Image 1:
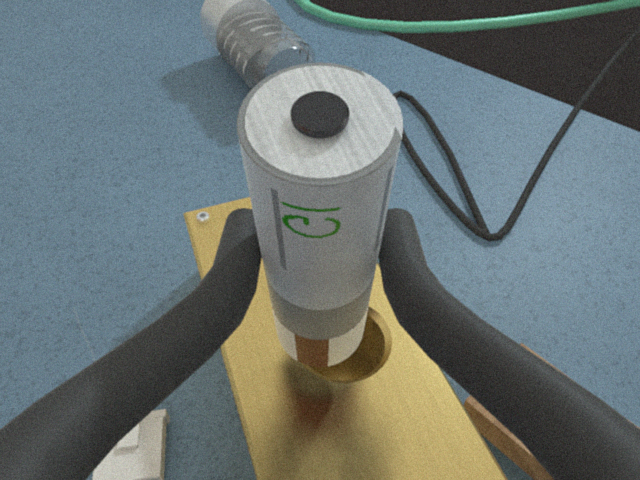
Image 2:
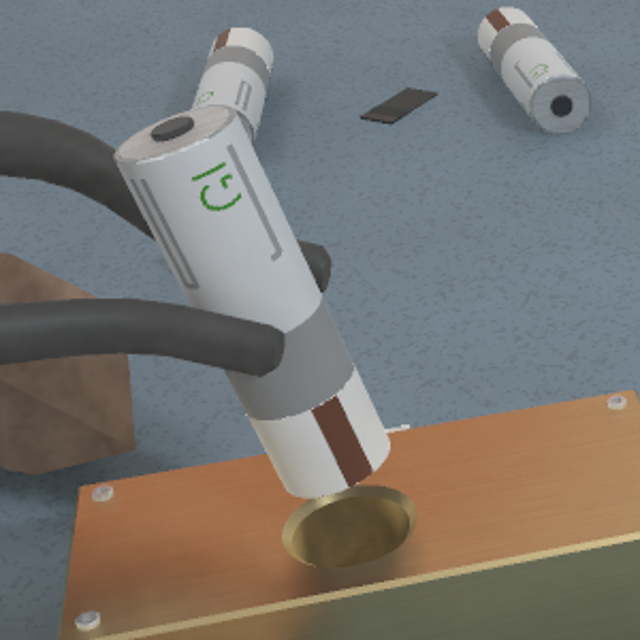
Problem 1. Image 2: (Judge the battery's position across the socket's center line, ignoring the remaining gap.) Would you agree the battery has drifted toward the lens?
No
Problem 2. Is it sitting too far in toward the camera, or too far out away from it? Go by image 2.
Too far out away from it
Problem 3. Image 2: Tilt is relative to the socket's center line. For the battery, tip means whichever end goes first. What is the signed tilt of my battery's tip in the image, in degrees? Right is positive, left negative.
12°
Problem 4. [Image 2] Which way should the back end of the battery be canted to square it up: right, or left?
It should be canted right.
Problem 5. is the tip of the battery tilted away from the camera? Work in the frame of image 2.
no
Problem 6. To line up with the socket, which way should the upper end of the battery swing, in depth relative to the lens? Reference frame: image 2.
Toward the lens
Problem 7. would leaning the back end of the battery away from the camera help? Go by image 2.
no
